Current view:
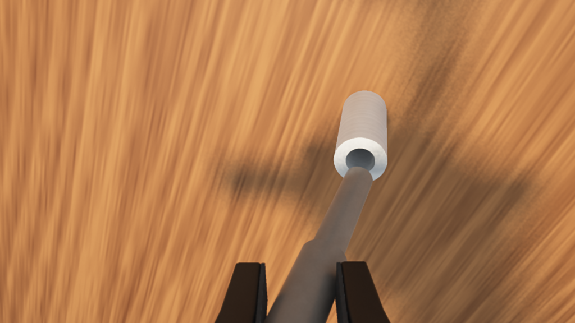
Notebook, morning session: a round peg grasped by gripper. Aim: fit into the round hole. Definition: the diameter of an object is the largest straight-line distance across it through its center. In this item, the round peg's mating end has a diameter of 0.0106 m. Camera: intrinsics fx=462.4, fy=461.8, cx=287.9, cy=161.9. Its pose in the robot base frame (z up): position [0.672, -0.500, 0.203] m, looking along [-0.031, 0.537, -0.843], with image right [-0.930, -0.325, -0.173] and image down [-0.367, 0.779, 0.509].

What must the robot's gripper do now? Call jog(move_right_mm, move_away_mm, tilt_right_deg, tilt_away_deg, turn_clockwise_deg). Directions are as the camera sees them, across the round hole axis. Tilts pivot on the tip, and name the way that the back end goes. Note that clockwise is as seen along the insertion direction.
jog(-0.1, -2.8, 11, -1, 0)

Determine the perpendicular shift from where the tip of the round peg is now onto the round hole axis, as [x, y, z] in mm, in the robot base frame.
[1.1, -2.6, 0.0]

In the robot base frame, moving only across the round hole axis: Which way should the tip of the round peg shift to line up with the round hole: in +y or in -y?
-y

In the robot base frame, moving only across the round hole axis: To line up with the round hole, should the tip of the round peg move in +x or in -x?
+x

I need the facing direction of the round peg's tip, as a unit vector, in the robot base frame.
[-0.17, -0.08, -0.98]
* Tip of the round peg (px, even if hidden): (359, 177)
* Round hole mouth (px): (360, 161)
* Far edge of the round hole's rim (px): (359, 173)
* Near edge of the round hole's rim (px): (361, 148)
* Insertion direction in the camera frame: [0.17, -0.51, 0.84]
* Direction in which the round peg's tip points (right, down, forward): [0.35, -0.50, 0.79]
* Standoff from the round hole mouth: 7.7 mm
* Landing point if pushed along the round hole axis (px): (360, 167)
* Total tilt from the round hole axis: 11 deg
